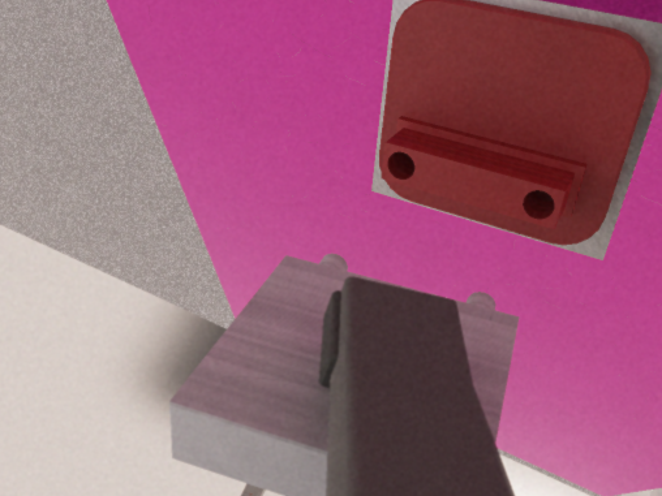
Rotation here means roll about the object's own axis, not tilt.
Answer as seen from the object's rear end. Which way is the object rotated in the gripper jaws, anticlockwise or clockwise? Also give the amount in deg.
anticlockwise, 12 degrees
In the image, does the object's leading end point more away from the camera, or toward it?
away
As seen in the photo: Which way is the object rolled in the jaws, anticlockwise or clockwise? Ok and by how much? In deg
anticlockwise, 12 degrees
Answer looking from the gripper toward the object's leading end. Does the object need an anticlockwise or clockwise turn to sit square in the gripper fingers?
clockwise
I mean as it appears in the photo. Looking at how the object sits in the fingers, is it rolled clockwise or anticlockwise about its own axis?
anticlockwise
